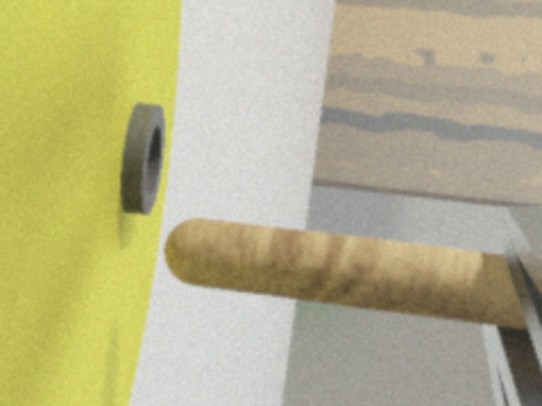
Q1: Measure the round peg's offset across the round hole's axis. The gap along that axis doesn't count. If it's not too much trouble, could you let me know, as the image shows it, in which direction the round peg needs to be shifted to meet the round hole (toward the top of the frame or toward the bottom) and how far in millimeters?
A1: Toward the top of the frame, 9 mm
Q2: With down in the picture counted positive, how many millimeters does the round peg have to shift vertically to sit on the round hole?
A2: -9 mm
